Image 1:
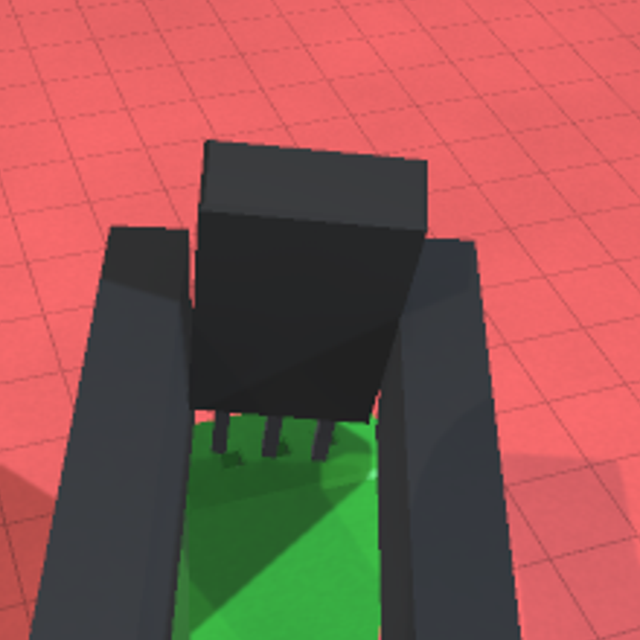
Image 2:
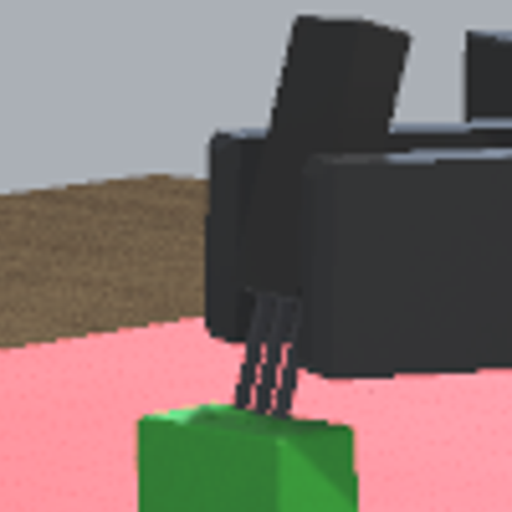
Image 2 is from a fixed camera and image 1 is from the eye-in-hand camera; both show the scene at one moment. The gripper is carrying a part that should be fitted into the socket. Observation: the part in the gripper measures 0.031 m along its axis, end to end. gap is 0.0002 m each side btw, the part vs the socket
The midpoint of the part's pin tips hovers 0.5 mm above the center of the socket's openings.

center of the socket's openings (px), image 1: [279, 447]
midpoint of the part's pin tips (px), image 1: [268, 450]
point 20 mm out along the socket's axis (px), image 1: [292, 220]
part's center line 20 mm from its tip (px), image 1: [295, 297]
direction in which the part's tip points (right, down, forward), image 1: [-0.09, 0.50, 0.86]
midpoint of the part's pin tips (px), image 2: [259, 414]
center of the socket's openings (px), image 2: [245, 420]
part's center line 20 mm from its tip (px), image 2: [320, 162]
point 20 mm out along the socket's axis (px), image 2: [243, 162]
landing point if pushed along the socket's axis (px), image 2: [259, 420]
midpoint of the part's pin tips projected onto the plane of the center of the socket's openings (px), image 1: [268, 455]

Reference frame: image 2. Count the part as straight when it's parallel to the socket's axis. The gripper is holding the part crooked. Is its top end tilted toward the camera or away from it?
away

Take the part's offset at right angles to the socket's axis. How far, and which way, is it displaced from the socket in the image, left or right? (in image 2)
1.1 mm right

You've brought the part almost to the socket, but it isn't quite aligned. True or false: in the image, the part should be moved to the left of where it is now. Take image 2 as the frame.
True

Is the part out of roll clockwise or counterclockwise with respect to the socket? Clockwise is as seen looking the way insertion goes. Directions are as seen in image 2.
clockwise

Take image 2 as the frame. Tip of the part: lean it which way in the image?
Right

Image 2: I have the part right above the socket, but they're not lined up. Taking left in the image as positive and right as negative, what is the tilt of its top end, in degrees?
-14.0°
